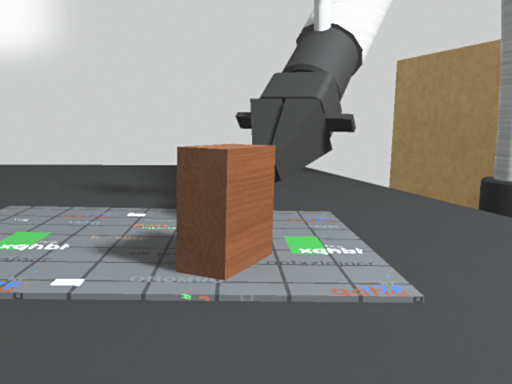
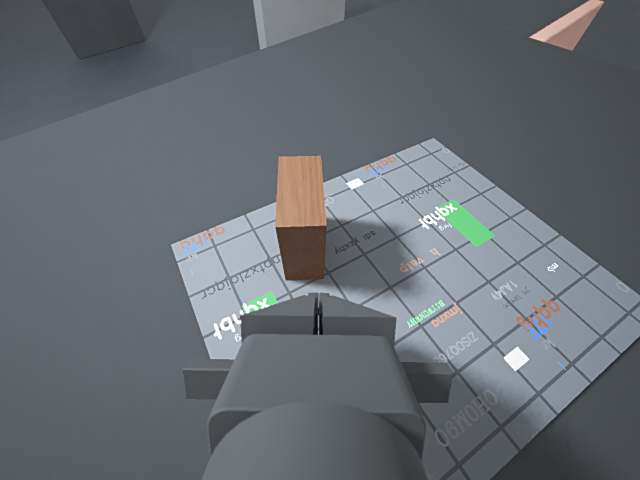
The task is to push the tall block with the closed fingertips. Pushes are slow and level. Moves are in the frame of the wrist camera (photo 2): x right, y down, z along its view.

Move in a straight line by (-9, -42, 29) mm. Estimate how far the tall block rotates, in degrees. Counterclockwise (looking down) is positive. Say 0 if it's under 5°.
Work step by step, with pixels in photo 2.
The push goes from (318, 308) to (304, 233).
In photo 2, it goes mostly up.
The center of mass is at (302, 220). Projected to the push's height, it's at (301, 209).
The push's line passes through the center of mass.
Pushing up, through the center of mass, slides it with almost no turn.
Answer: 0

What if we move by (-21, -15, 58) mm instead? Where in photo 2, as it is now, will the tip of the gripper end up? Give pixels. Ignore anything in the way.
(291, 270)

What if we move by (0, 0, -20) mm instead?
(318, 319)

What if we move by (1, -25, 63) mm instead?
(319, 256)

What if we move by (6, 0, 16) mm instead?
(329, 302)

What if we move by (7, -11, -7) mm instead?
(332, 291)

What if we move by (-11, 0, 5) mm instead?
(299, 306)

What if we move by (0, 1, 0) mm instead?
(318, 310)
